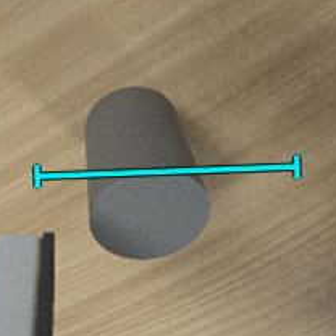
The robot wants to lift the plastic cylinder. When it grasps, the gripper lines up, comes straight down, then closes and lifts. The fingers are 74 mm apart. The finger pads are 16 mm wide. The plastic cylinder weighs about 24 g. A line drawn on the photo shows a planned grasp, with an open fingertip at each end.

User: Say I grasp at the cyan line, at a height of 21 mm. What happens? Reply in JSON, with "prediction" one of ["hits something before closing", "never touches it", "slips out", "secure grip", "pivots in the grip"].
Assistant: {"prediction": "secure grip"}
